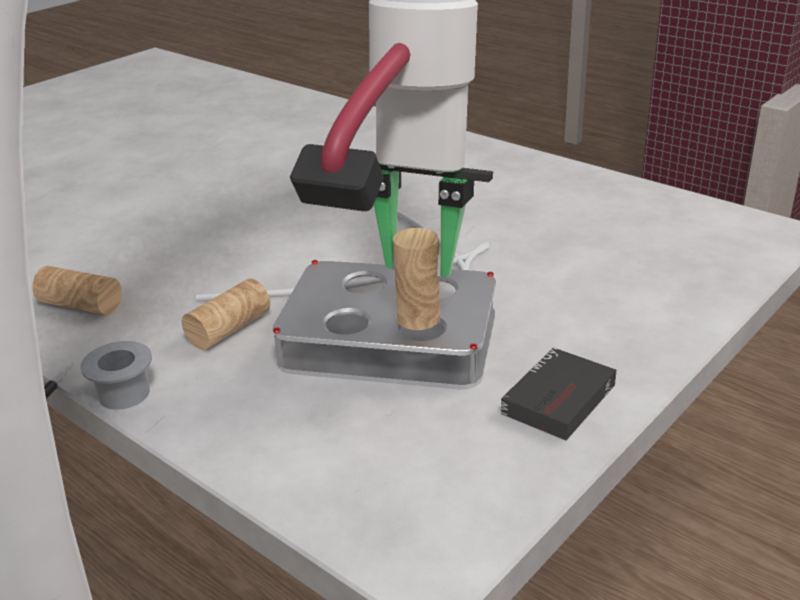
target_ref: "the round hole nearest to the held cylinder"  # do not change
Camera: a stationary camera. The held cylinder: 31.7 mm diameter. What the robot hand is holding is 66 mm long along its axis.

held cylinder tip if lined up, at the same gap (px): [422, 318]
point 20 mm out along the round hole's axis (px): [421, 303]
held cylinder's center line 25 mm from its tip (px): [417, 288]
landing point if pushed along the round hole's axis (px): [418, 326]
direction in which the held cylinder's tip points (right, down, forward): [0.04, 0.85, 0.53]
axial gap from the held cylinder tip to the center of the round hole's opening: 7.2 mm
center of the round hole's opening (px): [422, 327]
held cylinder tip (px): [418, 318]
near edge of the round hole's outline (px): [422, 339]
